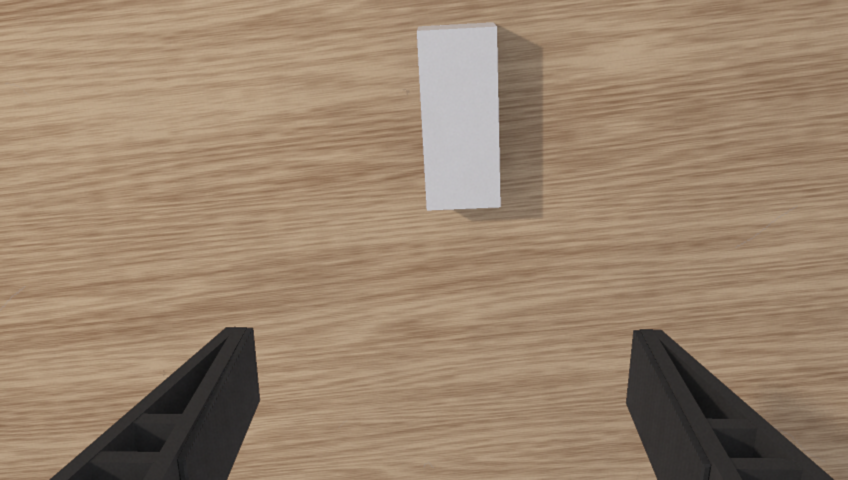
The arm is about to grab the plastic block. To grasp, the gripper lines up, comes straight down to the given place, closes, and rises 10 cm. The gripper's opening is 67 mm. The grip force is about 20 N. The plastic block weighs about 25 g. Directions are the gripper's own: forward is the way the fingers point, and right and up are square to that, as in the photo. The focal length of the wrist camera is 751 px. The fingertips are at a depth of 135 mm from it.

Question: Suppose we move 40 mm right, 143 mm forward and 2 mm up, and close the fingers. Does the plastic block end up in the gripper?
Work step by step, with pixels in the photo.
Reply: Open fingertips: [461, 159] and [649, 159]
Their height above the table: 7 mm
Way in: a finger hits the plastic block at [459, 187].
Answer: No

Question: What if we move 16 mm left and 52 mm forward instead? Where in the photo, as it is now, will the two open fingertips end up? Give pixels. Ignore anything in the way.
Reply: [241, 257] and [513, 258]

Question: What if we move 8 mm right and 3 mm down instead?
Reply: [300, 379] and [669, 382]

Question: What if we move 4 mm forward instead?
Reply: [261, 354] and [624, 357]

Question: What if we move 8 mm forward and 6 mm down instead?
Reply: [269, 370] and [616, 372]

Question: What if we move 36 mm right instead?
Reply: [455, 365] and [832, 368]

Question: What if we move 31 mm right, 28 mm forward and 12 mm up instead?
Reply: [431, 246] and [753, 247]
